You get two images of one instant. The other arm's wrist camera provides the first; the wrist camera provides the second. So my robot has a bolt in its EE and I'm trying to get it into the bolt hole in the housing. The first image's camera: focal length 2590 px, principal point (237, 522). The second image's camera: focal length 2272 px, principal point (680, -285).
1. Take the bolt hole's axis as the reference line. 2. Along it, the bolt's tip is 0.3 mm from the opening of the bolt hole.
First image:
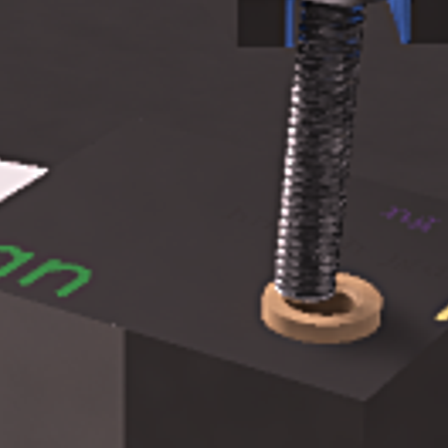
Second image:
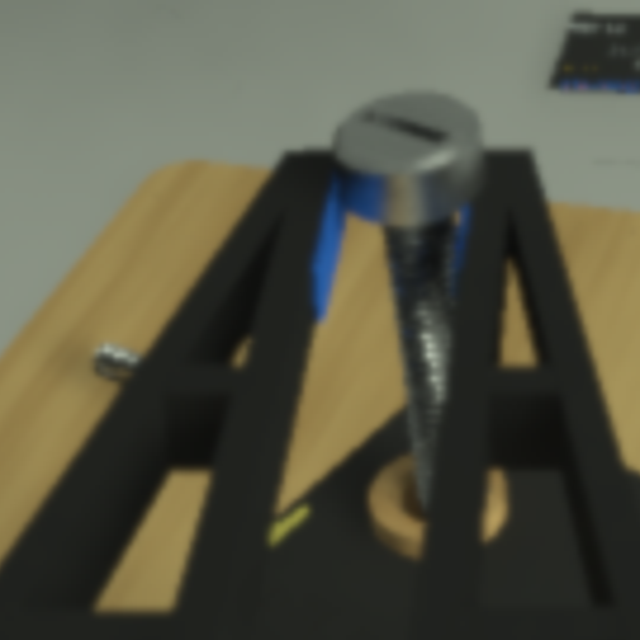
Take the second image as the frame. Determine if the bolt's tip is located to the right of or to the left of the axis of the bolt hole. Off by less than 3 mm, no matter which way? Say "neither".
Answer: neither
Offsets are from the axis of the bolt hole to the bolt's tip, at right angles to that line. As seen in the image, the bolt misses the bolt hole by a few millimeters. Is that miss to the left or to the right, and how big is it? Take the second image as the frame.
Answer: To the right, 1.5 mm
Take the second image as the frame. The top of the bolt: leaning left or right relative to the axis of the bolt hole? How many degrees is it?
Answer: left, 2°
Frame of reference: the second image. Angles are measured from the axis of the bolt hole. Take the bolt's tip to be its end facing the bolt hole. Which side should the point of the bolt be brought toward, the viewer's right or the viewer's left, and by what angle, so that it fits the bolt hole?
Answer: The viewer's left, 2°
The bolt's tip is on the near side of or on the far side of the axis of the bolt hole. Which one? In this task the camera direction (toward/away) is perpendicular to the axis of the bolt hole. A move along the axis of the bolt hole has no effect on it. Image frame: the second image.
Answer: near side
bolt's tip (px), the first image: (304, 290)
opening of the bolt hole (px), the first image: (322, 297)
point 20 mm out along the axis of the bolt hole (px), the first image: (333, 101)
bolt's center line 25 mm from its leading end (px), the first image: (329, 43)
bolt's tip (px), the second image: (455, 496)
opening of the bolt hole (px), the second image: (437, 491)
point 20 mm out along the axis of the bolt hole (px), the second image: (420, 293)
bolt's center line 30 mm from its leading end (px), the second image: (414, 192)
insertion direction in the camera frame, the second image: [0.03, 0.93, 0.37]
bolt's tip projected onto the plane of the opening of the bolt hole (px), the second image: (456, 499)
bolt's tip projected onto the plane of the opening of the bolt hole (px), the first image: (304, 292)
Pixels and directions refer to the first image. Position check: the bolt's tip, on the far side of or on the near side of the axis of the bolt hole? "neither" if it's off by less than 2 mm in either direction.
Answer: neither
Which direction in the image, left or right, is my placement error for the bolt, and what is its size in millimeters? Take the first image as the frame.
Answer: Left, 1.7 mm
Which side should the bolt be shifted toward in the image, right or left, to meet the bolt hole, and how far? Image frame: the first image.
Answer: Right, 1.7 mm
